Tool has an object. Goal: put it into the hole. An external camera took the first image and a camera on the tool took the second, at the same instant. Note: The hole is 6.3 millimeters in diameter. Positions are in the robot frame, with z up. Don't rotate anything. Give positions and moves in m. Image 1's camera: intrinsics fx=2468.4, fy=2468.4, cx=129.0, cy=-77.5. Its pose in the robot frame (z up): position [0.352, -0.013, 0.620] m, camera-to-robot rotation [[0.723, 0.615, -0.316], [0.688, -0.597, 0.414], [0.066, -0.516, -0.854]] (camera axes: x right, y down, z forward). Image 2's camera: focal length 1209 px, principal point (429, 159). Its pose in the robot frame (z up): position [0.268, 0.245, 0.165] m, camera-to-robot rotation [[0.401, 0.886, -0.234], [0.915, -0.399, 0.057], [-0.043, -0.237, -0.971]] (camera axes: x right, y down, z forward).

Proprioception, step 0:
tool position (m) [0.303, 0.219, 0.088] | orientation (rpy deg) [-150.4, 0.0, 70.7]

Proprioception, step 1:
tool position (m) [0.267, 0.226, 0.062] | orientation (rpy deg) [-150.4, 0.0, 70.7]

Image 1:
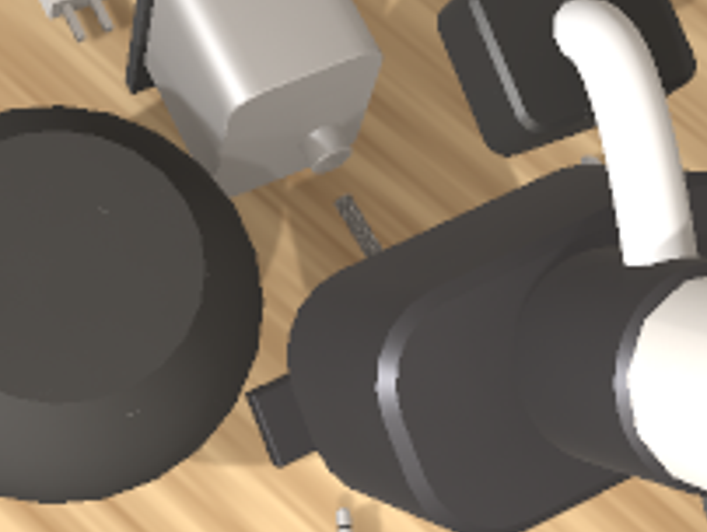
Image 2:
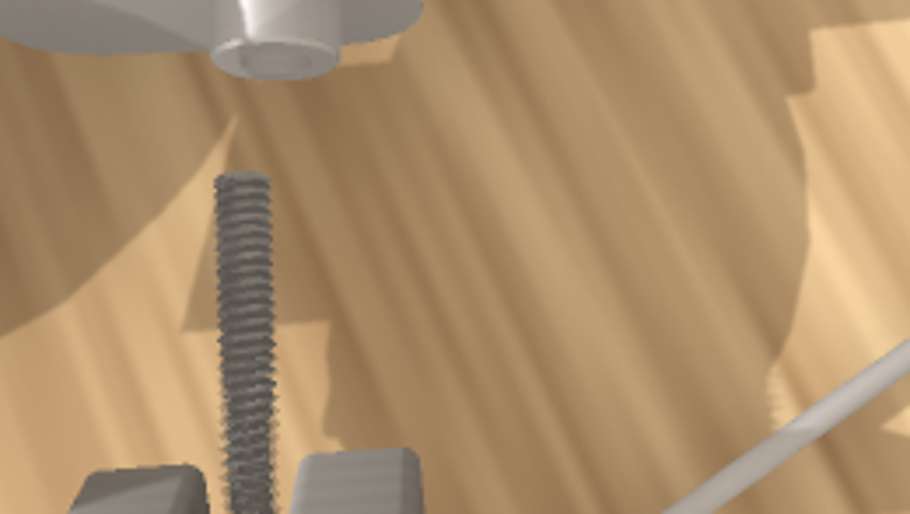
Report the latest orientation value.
[-150.4, 0.0, 70.7]
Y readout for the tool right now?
0.226 m
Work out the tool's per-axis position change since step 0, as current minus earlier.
[-0.036, 0.007, -0.026]
